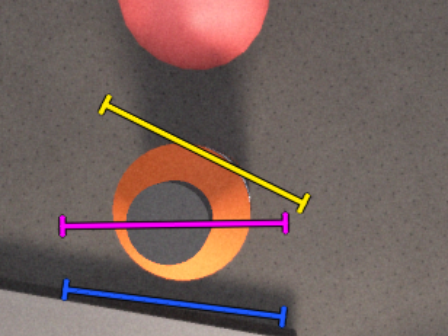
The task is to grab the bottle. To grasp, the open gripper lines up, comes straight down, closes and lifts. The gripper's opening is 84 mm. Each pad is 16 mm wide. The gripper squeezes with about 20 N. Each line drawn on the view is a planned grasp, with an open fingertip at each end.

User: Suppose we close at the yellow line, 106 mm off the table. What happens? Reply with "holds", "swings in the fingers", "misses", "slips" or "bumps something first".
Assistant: slips
